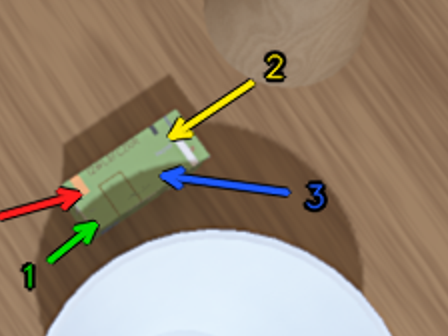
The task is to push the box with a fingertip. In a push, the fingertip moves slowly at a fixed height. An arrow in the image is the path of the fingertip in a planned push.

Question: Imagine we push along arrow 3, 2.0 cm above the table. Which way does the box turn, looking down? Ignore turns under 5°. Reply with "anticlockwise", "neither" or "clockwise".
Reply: anticlockwise
